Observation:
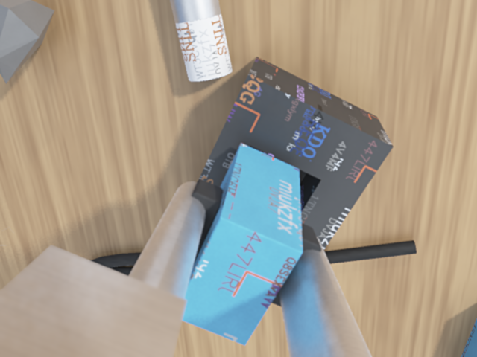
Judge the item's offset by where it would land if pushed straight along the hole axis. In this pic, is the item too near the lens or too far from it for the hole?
Too near
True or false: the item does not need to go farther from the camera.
False
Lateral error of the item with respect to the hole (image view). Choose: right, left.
Left
